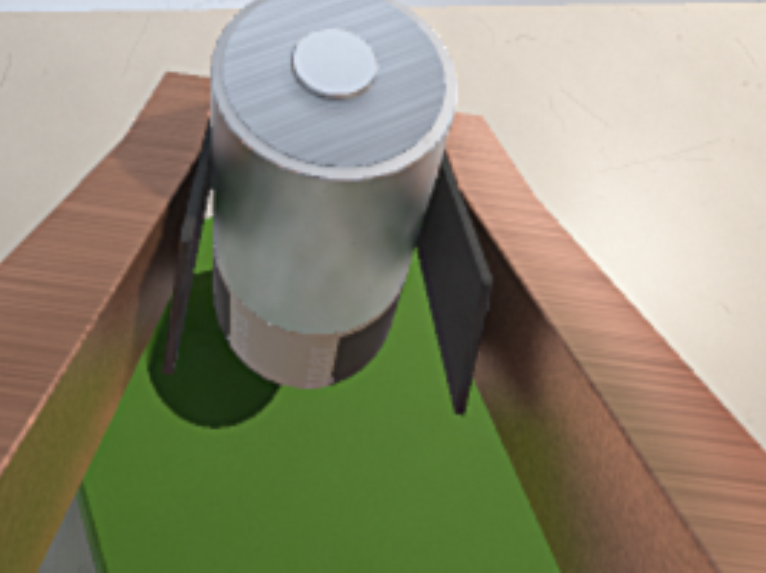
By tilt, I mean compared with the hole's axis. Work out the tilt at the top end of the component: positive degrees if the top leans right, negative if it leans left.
-4°
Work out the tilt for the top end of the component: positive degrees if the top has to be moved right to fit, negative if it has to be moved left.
+4°
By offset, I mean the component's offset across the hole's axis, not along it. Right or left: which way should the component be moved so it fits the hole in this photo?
left
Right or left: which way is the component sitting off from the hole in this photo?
right
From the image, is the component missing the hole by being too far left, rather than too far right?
No
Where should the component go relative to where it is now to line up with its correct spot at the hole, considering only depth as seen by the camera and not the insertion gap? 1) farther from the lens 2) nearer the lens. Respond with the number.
1
